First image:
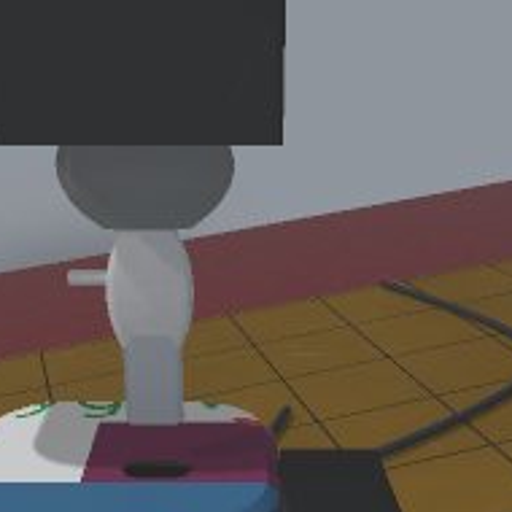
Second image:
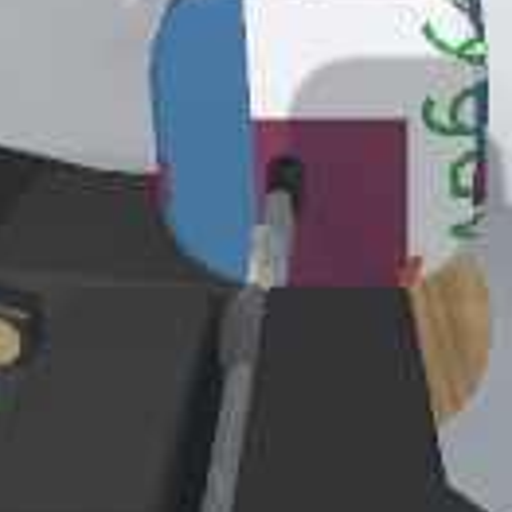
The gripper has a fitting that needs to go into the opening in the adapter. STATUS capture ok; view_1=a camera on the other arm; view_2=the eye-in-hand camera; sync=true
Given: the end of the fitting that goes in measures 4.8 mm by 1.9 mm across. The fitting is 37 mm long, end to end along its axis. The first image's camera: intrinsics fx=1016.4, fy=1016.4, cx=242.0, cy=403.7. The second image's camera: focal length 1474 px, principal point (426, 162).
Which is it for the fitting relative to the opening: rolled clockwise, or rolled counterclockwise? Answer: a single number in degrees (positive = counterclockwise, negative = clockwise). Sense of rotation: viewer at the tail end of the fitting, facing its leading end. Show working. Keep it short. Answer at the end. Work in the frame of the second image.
Across its leading end, its midline runs from (268, 216) to (292, 216)
Matched to the opening, that would run from (268, 216) to (292, 216)
So it's rolled about 0°
Final answer: 0

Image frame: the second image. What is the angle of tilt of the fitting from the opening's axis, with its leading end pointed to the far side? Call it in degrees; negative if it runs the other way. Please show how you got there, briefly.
If it were straight, the fitting would be seen about 31° from end-on
It's seen about 31° from end-on
Its tail end leans 31 - 31 = 0°
Final answer: 0

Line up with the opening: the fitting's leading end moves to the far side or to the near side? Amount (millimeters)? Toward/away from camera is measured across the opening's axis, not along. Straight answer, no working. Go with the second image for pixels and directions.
0.0 mm

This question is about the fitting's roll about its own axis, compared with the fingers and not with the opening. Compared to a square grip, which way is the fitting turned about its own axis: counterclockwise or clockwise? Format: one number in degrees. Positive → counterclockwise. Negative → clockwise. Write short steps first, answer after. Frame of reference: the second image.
Across its leading end, its midline runs from (268, 216) to (292, 216)
Square in the fingers, that would run from (268, 216) to (292, 216)
So it's rolled about 0°
Final answer: 0

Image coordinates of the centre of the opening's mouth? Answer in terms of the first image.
(157, 469)

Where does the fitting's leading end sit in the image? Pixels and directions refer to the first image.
(155, 420)

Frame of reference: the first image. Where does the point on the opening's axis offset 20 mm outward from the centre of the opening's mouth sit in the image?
(148, 236)

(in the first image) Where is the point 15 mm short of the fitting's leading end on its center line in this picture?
(148, 242)

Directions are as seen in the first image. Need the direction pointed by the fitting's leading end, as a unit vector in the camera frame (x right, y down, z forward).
[0.00, 0.92, 0.39]

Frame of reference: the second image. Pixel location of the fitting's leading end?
(280, 216)

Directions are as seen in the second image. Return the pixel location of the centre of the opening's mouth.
(285, 187)

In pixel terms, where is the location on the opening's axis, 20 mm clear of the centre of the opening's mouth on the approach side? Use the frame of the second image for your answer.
(262, 332)

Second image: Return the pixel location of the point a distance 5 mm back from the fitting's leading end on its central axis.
(275, 250)

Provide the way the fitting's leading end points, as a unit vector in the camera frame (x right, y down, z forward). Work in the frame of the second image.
[0.00, -0.48, 0.88]

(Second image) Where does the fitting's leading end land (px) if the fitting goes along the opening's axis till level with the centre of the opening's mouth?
(285, 187)

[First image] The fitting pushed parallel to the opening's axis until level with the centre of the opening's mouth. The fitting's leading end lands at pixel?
(157, 469)

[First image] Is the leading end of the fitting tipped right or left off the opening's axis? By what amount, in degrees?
0 degrees
